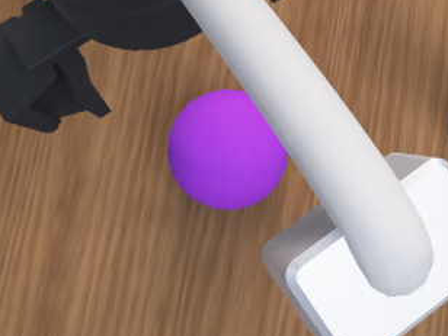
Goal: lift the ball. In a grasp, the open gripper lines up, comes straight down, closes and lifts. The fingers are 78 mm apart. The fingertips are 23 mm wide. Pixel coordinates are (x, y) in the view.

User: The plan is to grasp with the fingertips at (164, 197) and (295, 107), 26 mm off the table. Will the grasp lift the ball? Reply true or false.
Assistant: true
